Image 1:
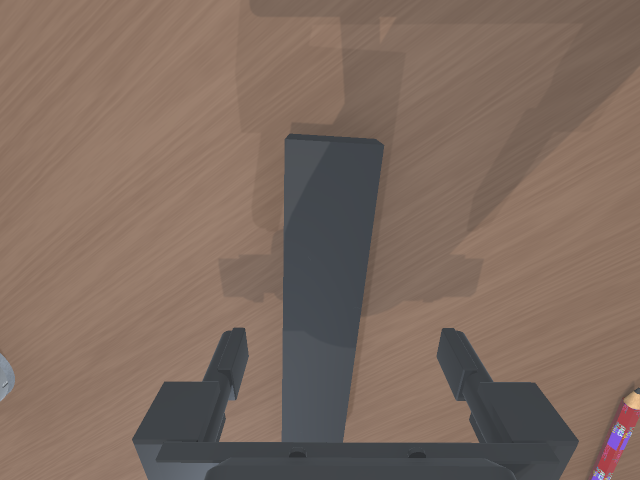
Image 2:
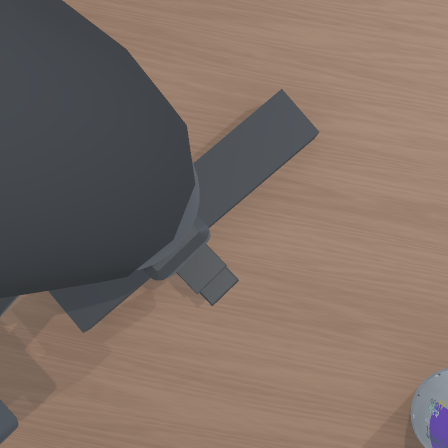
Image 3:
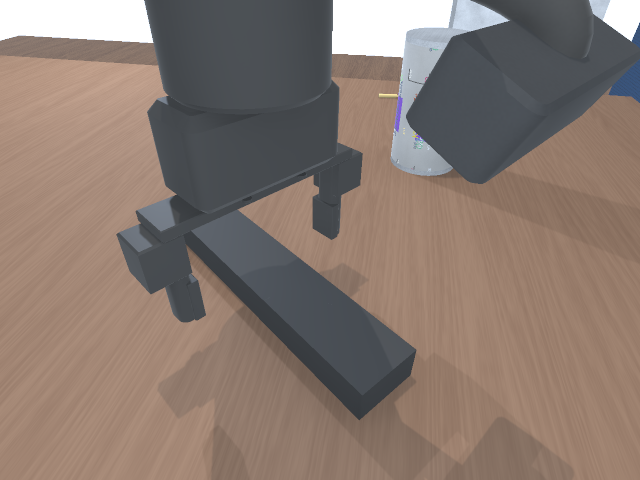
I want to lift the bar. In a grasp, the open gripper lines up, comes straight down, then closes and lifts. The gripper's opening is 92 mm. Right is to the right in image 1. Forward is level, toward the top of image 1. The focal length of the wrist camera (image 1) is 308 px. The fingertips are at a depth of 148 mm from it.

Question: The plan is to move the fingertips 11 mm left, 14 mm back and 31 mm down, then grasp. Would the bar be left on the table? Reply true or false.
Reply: false

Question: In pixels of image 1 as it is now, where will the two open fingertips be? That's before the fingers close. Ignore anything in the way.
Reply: (241, 322) and (397, 322)
